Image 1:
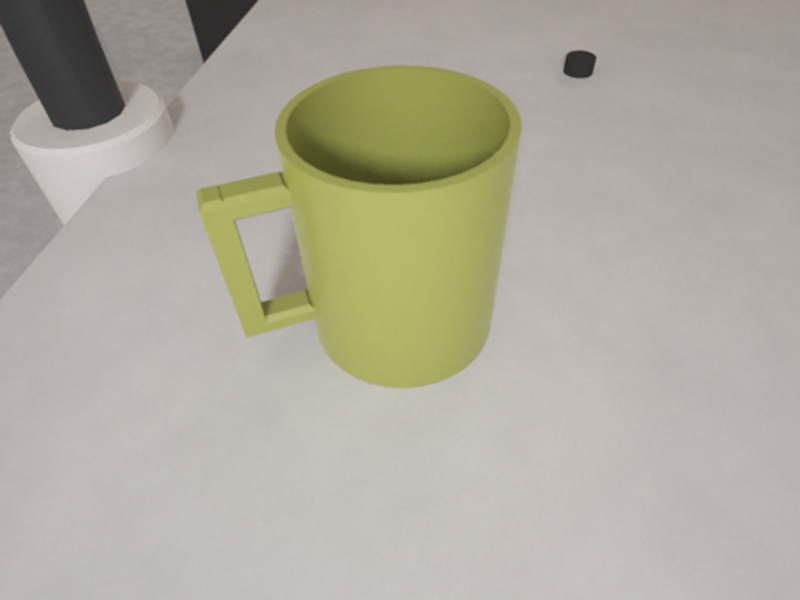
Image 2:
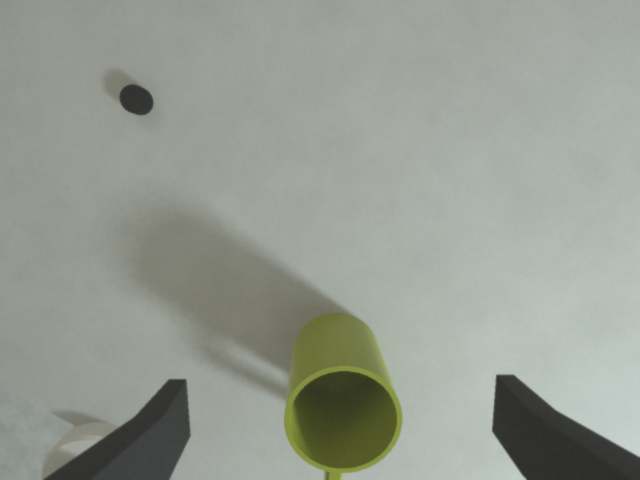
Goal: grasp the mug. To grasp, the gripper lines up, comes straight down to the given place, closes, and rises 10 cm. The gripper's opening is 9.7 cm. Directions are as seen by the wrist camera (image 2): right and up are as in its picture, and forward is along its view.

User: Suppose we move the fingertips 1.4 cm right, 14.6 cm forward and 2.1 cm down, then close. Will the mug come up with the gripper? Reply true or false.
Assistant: false

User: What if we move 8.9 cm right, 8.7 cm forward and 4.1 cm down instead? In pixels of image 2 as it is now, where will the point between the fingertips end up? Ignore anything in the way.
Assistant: (494, 410)

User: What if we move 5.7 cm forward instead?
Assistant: (334, 352)
